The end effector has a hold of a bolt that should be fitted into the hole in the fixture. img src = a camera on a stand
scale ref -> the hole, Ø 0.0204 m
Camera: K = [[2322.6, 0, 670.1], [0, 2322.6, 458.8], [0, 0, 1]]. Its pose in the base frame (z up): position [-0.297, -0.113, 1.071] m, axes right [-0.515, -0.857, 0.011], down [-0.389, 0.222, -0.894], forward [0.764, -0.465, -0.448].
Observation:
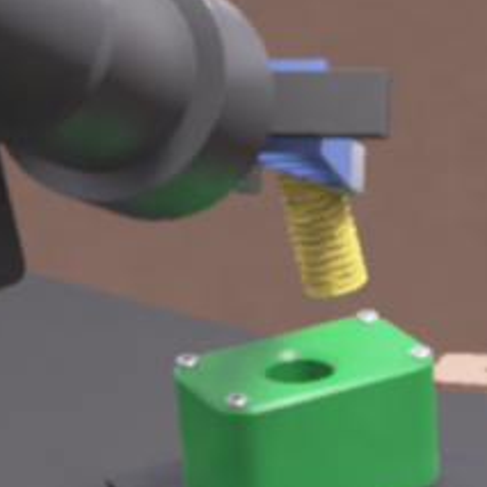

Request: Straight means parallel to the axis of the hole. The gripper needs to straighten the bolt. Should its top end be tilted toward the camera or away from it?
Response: toward
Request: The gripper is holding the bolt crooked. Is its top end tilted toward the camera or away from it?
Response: away
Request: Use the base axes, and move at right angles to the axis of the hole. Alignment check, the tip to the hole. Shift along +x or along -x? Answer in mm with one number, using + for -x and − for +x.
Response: 35.1
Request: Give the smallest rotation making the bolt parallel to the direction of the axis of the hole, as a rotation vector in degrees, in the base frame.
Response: [8, -7, 0]
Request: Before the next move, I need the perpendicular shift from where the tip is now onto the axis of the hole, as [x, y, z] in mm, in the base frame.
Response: [-35.1, 27.3, 0.0]
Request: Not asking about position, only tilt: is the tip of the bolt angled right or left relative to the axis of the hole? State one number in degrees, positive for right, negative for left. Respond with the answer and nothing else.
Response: 10
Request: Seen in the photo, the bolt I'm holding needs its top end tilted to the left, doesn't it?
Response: No
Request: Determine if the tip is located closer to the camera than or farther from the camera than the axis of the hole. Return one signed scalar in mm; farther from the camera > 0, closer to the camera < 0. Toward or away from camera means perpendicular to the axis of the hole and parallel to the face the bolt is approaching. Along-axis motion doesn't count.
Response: 42.8
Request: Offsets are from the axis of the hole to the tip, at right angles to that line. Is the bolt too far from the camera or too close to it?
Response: Too far from the camera, by 42.8 mm.
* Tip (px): [335, 285]
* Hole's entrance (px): [299, 366]
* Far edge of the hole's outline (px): [298, 352]
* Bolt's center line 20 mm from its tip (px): [320, 224]
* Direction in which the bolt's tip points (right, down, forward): [0.17, 0.90, 0.41]
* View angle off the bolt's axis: 72 degrees
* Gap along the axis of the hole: 7.5 mm
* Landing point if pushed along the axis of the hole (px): [337, 308]
